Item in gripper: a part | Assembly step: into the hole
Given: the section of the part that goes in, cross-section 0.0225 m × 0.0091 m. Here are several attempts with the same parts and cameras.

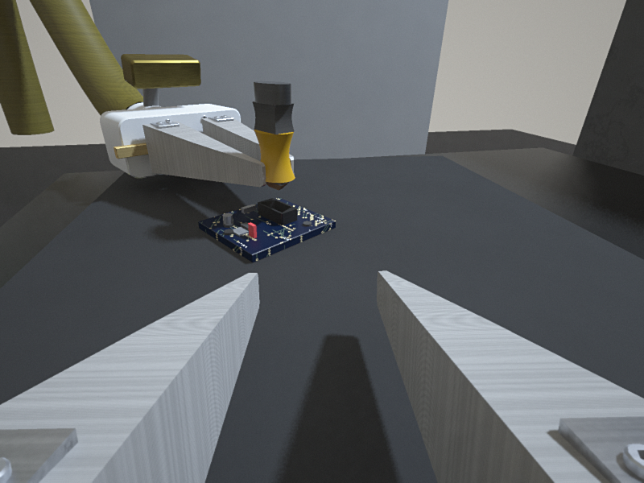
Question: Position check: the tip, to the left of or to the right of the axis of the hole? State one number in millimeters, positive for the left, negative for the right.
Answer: 0
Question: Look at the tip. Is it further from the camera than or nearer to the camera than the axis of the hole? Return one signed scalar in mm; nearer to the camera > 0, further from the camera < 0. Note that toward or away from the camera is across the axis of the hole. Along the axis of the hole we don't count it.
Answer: 0
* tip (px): [276, 187]
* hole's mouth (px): [277, 205]
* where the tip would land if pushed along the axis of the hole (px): [277, 205]

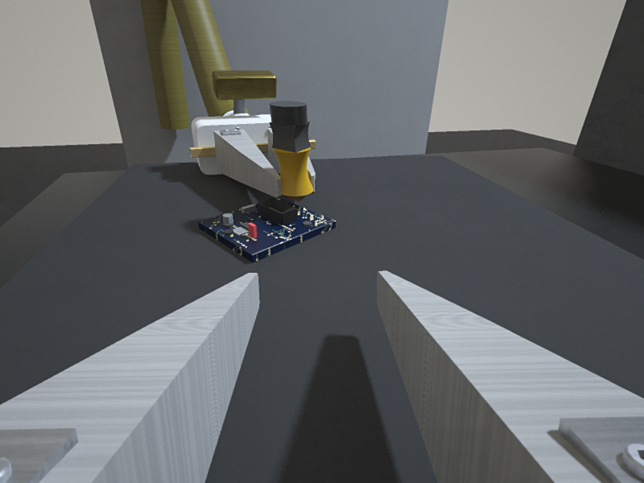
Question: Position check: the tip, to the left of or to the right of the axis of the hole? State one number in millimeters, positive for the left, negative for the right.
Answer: -14
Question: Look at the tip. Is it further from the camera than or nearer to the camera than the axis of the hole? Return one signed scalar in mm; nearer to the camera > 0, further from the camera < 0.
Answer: -10
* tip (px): [296, 199]
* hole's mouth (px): [277, 205]
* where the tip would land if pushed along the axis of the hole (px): [296, 200]

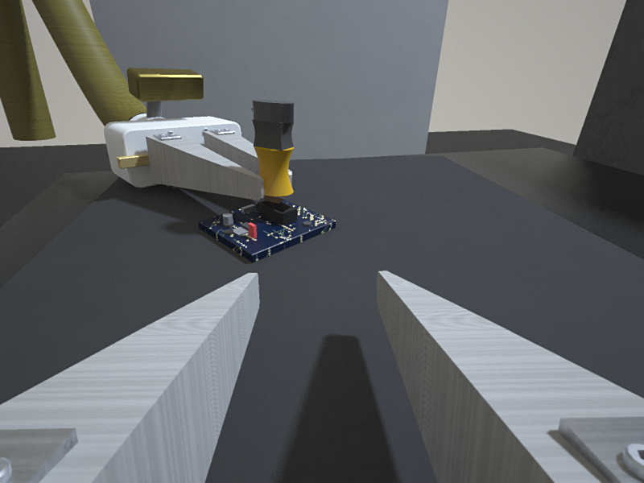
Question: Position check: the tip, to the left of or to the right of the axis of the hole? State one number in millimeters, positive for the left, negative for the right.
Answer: 2
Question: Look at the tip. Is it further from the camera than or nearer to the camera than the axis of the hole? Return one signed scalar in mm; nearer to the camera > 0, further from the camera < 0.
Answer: -4
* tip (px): [274, 201]
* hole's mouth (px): [277, 205]
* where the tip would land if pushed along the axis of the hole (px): [274, 203]

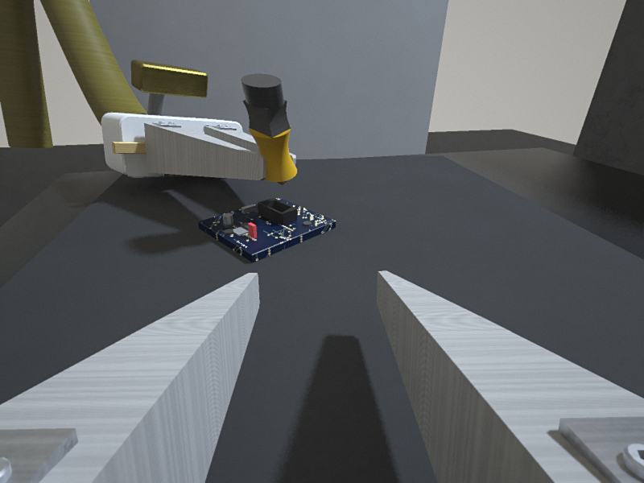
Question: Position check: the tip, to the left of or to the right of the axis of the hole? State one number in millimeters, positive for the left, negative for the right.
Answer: -3
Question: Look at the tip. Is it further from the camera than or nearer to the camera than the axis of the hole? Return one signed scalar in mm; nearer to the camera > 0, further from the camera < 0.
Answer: 1
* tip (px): [279, 181]
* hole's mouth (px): [277, 205]
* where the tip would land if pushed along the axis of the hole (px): [280, 205]

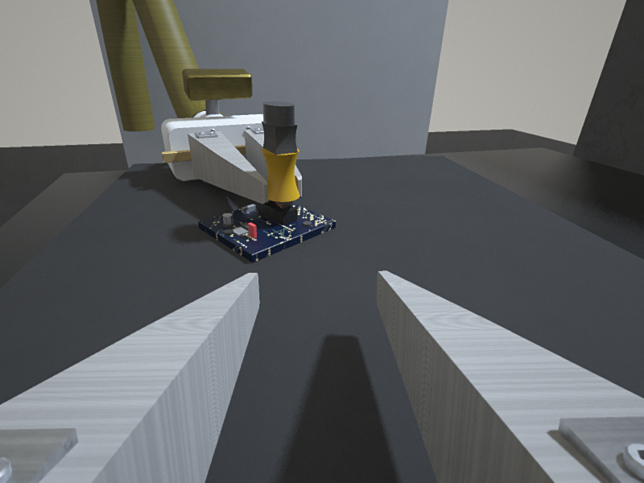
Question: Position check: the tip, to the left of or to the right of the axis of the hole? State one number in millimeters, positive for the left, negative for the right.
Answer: -4
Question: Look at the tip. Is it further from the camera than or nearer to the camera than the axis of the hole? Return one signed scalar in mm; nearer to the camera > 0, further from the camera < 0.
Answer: 4
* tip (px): [282, 205]
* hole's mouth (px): [277, 205]
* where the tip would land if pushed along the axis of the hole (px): [282, 207]

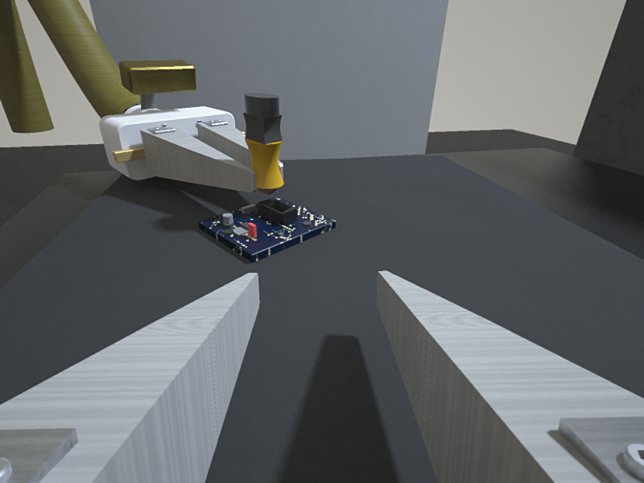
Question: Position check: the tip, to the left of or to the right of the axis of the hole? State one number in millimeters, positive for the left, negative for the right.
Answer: 7
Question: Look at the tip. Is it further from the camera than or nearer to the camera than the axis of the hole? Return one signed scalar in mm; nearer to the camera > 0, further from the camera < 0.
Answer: -15
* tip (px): [266, 192]
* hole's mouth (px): [277, 205]
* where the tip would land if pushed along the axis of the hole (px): [266, 198]

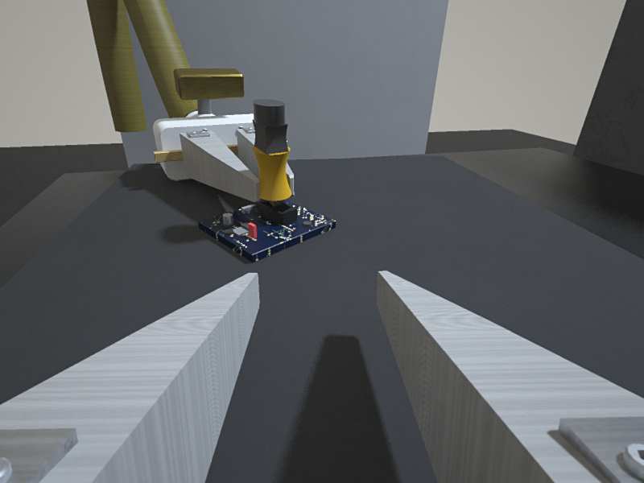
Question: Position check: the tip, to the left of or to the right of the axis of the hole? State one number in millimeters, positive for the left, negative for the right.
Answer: 2
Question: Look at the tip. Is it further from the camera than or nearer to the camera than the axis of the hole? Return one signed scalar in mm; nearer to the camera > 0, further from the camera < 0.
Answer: 1
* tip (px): [274, 203]
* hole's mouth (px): [277, 205]
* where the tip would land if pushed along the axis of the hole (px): [274, 206]

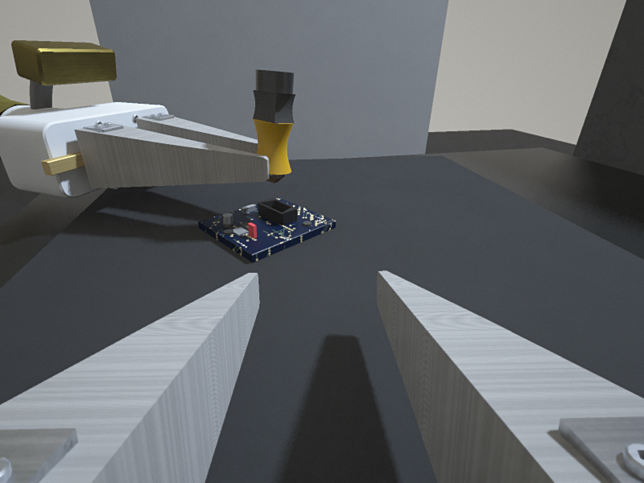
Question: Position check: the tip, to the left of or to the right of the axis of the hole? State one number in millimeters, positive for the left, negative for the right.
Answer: 3
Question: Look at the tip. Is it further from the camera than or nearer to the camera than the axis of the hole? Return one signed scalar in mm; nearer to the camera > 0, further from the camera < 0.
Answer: 5
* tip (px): [271, 181]
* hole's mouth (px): [277, 205]
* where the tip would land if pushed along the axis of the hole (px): [272, 208]
